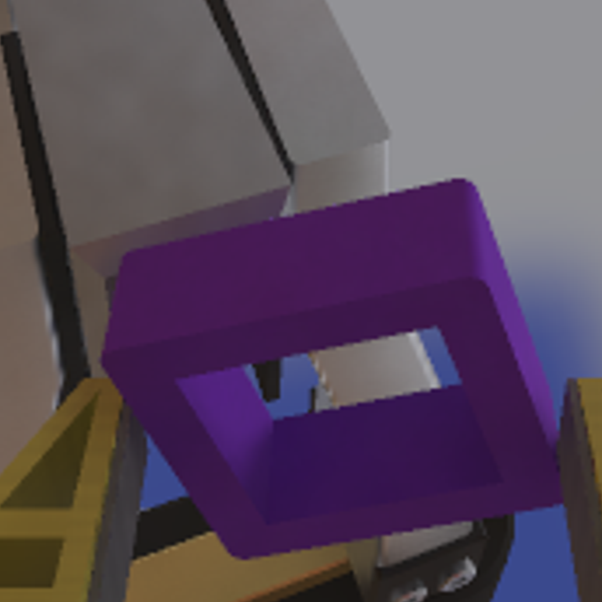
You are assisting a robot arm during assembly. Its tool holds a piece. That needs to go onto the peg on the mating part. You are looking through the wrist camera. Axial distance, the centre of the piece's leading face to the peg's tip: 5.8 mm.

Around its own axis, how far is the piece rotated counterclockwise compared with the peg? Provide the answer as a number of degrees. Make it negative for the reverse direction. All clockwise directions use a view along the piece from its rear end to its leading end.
17

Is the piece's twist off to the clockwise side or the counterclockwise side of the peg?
counterclockwise

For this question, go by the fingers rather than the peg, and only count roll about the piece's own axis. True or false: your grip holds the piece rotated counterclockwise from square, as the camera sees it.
True

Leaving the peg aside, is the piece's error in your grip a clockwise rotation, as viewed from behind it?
No

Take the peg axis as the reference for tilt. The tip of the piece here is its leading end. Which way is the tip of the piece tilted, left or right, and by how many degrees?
Right, 21 degrees

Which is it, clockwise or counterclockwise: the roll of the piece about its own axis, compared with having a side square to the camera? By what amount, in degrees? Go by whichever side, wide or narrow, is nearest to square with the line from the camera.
counterclockwise, 18°
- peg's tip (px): (198, 312)
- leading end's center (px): (346, 328)
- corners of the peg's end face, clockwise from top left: (104, 278), (276, 227), (282, 341), (122, 394)
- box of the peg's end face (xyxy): [104, 227, 282, 394]
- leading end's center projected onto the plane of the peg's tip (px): (320, 272)
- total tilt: 21°
